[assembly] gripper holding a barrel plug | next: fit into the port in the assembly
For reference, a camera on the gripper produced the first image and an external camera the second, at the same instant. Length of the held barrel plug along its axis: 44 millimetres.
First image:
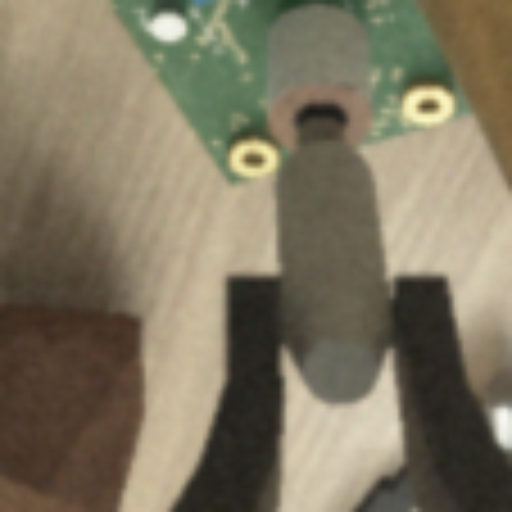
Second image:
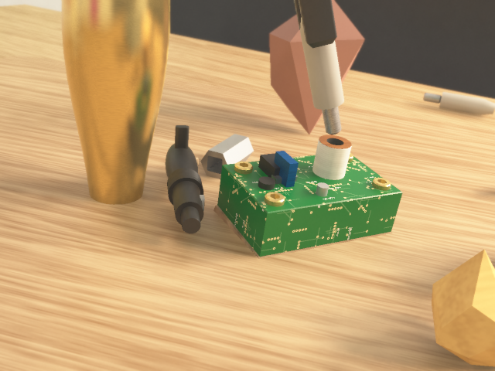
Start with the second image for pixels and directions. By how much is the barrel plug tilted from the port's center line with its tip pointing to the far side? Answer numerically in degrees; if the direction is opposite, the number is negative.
6
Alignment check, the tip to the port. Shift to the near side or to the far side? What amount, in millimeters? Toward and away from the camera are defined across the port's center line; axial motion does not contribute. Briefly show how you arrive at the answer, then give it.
The second image: tip at (333, 132), port at (335, 141)
The first image: tip at (320, 136), port at (320, 120)
Let g be the gap along the axis, d the offset away from the second image's camera, and s the offset to the right in the second image
s ≈ -1.1 mm
In the second image it looks 3.1 mm out along the axis: 0.93 g + 0.38 d = 3.1
In the first image it looks -0.1 mm across the axis (right is positive): 0.95 d - 0.32 s = -0.1
Solving: g = 3.5 mm, d = -0.5 mm
=> far side, 0.5 mm
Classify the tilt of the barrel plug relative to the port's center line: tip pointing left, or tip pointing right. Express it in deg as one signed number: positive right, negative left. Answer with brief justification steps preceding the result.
Tip at (333, 132)
20 mm back along its center line: (324, 77)
If it were straight, that would be at (346, 76)
The difference has a component of 20.6 px left
At about 3.06 px/mm, that's 20.6 / 3.06 = 6.7 mm
Its tail end leans asin(6.7 / 20) = 20° that way, so its tip points right
=> 20
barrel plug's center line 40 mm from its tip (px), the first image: (338, 347)
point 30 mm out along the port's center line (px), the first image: (331, 349)
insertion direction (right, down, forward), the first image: [0.00, -0.59, 0.80]
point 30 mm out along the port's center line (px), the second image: (353, 57)
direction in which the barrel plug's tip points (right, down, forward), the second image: [0.22, 0.85, 0.48]
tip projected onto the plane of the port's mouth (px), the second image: (331, 141)
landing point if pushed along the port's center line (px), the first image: (319, 112)
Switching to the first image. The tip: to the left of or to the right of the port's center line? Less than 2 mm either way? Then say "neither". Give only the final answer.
neither
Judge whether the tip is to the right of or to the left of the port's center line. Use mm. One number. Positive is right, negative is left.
-0.1
